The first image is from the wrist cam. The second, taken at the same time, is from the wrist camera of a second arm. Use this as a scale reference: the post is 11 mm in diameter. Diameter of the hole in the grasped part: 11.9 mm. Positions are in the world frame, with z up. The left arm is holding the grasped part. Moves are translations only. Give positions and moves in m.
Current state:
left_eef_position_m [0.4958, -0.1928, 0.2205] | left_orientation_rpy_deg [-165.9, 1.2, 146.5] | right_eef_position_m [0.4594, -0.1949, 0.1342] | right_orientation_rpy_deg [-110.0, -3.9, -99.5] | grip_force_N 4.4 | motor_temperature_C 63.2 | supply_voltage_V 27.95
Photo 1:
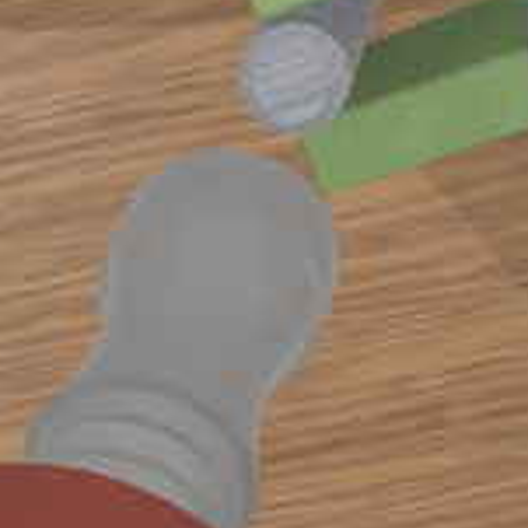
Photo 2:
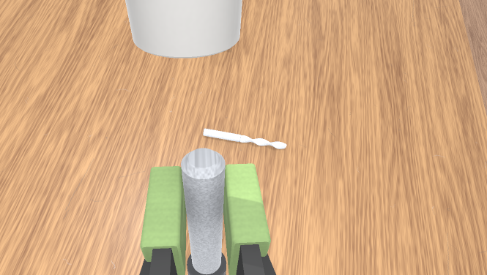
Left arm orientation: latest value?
[-165.9, 1.2, 146.5]

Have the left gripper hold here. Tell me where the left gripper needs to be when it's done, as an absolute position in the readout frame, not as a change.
[0.4958, -0.1928, 0.2205]
